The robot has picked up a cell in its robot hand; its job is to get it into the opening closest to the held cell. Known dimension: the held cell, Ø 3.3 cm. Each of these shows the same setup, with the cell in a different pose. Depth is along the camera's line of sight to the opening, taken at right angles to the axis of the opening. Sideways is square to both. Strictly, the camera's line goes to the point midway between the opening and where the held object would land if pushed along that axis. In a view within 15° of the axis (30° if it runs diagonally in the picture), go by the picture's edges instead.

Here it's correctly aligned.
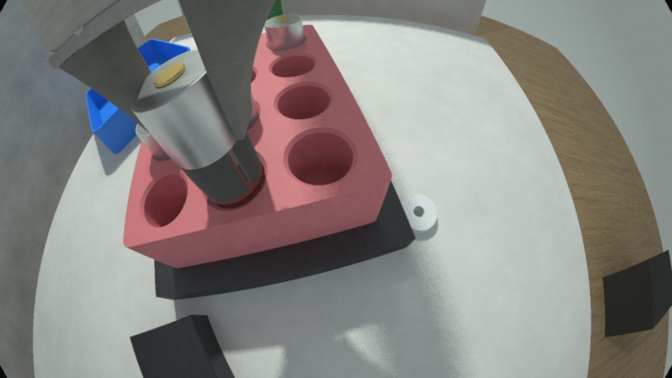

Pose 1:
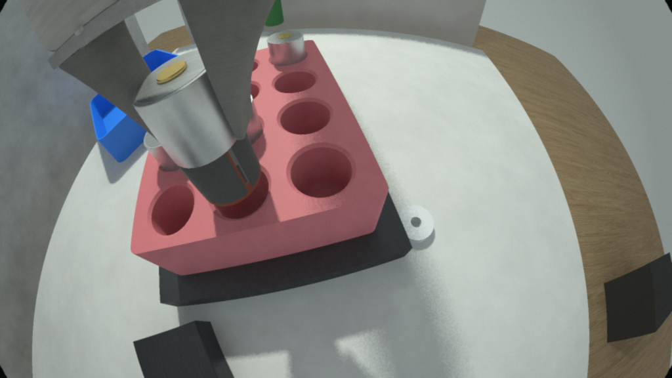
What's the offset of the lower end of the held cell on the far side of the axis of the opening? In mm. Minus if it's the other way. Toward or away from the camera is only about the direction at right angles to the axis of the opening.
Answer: -0.1
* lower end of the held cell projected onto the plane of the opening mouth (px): [238, 189]
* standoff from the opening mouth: 11.4 mm

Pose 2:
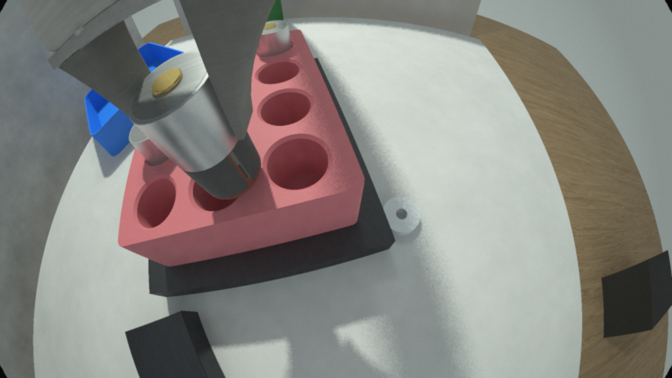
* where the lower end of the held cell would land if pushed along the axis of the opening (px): [236, 176]
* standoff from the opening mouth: 7.1 mm

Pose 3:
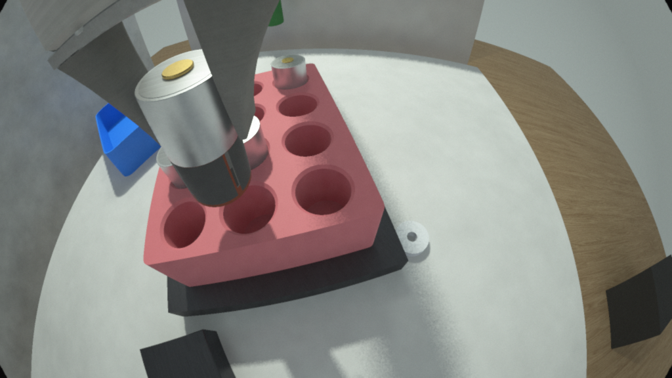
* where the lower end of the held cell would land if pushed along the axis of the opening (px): [238, 207]
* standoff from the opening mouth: 27.4 mm

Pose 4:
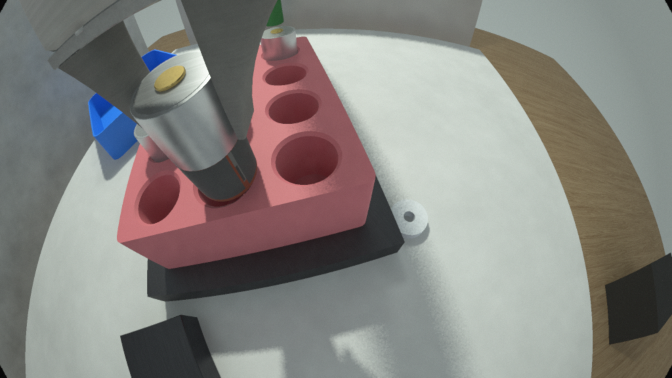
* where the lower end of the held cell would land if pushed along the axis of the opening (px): [230, 176]
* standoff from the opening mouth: 4.4 mm

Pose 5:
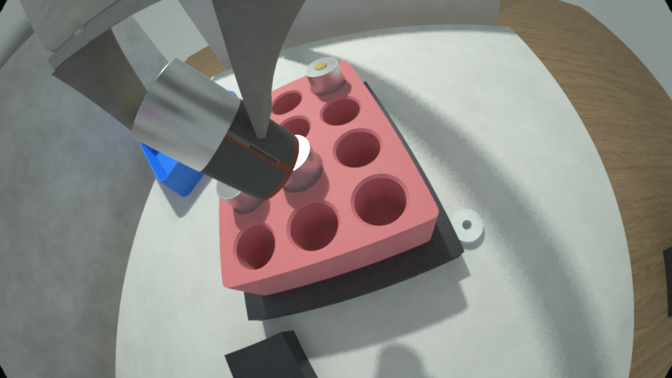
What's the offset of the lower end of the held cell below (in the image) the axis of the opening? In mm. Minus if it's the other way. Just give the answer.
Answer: -6.4
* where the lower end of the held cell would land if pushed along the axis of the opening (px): [318, 215]
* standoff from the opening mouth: 57.8 mm

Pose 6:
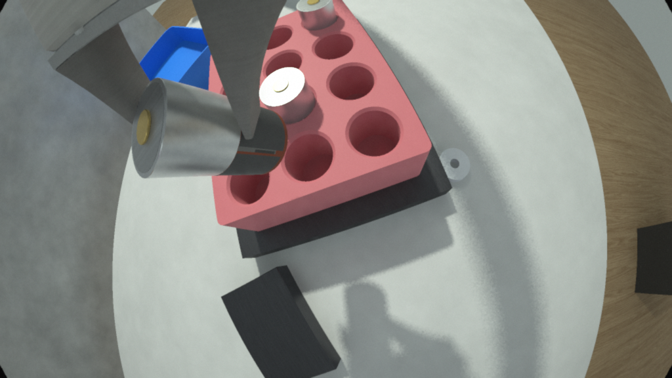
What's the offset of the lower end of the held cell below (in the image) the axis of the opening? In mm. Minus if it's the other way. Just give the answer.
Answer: +6.9
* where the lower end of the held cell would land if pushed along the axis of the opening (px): [291, 167]
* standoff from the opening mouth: 40.3 mm

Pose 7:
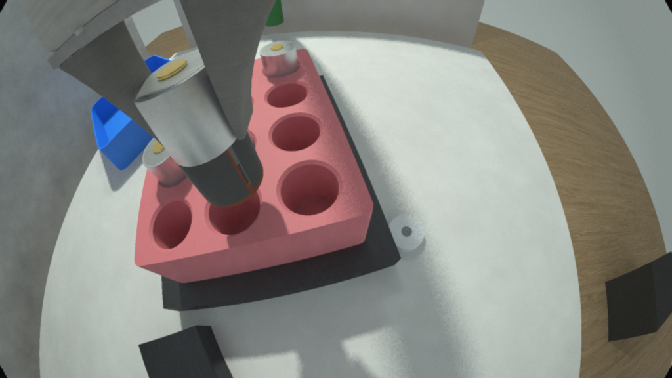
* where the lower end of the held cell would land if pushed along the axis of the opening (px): [247, 200]
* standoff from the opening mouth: 21.9 mm
